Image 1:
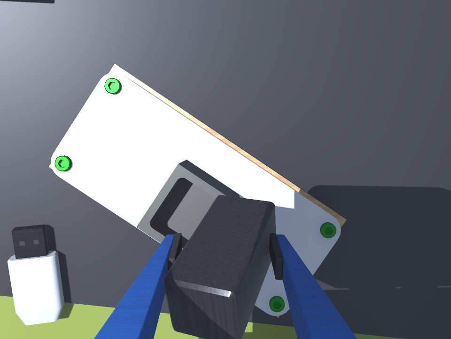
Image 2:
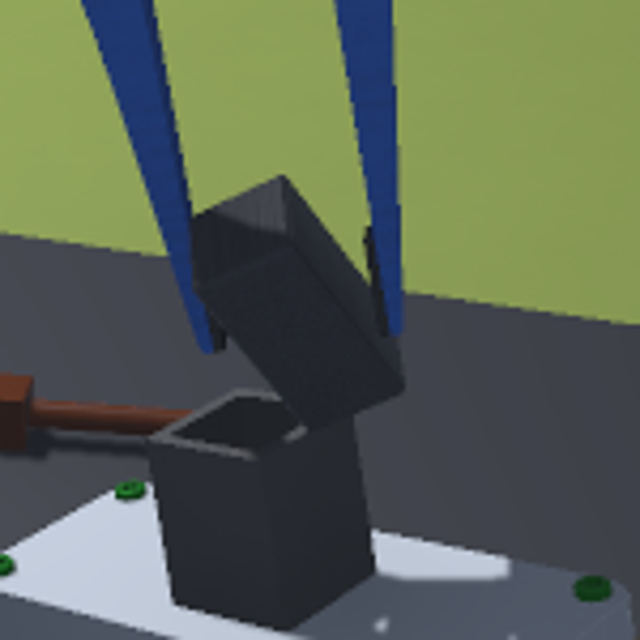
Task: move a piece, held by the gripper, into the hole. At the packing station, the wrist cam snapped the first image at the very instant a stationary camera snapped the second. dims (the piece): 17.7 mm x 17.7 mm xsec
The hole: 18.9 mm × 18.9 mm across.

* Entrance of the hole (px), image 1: (189,216)
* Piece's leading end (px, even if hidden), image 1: (247,221)
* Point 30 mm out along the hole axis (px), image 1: (178,239)
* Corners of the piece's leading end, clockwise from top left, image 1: (220,195), (272,202), (274,246), (224,238)
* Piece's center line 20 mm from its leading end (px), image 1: (224,266)
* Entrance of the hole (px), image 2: (248,422)
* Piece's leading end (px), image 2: (353,376)
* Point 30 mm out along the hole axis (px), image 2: (219,245)
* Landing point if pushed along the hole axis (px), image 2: (359,412)
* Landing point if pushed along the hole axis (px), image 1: (246,217)

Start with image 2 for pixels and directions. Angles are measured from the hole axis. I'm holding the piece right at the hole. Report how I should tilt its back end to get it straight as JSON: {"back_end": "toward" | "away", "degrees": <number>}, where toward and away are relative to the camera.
{"back_end": "away", "degrees": 25}

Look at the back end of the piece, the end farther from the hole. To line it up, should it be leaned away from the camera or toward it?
Away

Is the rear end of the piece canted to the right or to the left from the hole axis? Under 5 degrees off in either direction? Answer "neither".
Left

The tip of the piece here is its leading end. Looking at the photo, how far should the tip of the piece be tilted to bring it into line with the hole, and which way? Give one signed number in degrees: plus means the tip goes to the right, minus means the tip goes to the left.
-23°

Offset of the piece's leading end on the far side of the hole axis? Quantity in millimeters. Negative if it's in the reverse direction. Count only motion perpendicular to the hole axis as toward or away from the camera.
-2.6

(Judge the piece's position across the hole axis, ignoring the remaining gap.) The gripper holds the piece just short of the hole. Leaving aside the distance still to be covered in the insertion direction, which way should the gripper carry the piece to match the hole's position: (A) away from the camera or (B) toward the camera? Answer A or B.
A

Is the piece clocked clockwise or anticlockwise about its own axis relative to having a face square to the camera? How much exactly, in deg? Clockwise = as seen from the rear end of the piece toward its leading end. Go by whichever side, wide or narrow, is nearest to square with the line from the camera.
22 degrees clockwise

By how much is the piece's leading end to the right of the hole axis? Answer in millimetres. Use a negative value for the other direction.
17.9

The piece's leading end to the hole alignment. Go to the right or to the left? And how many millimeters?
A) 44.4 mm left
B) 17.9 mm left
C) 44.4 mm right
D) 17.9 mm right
B

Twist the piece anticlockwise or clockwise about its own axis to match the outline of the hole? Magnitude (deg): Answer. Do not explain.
34 degrees clockwise

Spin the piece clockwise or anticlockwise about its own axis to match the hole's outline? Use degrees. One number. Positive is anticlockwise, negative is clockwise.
-34
